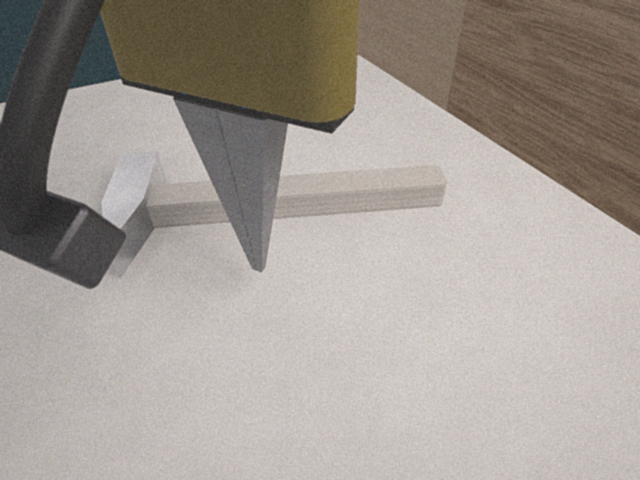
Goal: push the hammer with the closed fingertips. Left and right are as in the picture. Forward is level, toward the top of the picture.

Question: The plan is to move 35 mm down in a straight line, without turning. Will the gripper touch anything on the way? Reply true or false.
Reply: true
